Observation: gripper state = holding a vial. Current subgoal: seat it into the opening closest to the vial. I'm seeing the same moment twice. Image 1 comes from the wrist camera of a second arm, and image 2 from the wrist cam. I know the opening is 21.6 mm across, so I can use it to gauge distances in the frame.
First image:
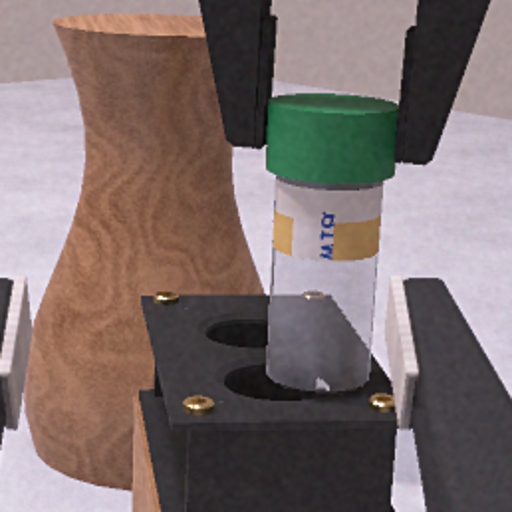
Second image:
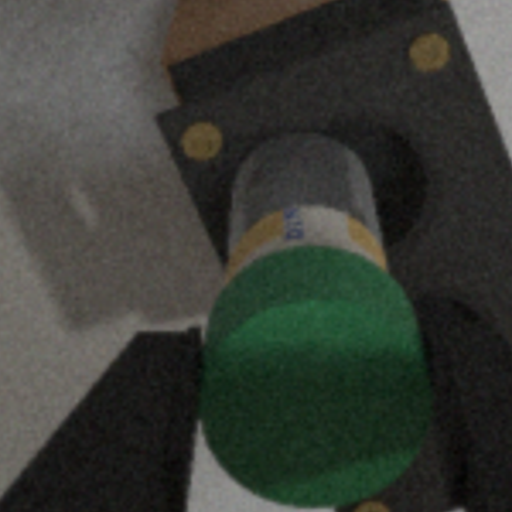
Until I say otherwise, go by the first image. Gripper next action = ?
Shift the vial 8.1 mm left and 1.4 mm farther from the camera. Then slide it straight in.
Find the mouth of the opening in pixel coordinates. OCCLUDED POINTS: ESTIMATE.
(277, 377)
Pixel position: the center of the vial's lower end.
(317, 377)
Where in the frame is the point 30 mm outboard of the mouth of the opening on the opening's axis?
(284, 233)
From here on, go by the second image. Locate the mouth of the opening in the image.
(356, 191)
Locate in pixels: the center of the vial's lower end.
(301, 195)
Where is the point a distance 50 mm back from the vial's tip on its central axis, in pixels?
(313, 380)
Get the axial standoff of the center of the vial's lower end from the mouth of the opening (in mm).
1.1 mm
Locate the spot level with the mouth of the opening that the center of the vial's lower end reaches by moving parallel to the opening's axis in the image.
(301, 192)
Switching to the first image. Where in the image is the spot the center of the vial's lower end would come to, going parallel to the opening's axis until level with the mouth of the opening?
(317, 382)
